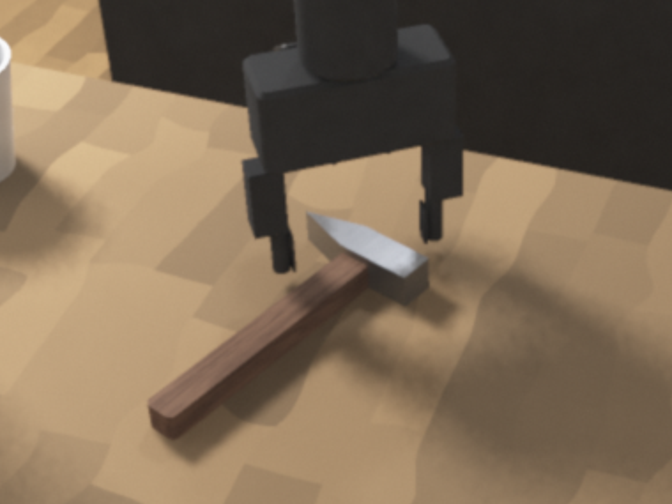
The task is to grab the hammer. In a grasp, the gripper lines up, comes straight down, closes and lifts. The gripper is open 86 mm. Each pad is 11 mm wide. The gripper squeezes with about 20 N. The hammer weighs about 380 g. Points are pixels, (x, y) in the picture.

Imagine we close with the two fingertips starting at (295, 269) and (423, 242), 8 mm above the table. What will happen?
It's held firmly, and lifts cleanly.
